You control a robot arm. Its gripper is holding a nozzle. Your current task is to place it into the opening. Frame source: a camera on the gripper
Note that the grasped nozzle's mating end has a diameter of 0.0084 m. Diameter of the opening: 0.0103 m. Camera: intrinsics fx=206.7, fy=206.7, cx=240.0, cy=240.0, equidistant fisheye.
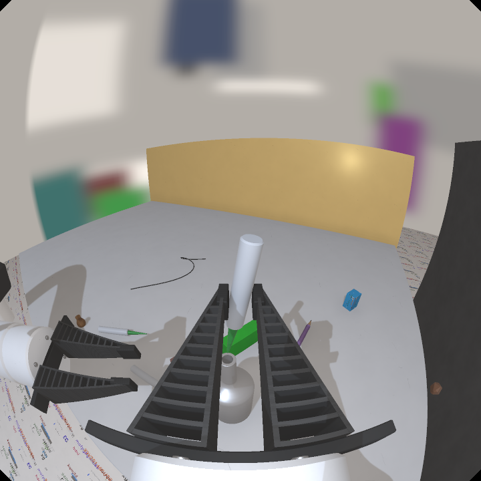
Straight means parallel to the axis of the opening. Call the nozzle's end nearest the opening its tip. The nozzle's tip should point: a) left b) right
b
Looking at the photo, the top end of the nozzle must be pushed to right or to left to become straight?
left
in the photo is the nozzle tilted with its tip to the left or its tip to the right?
left
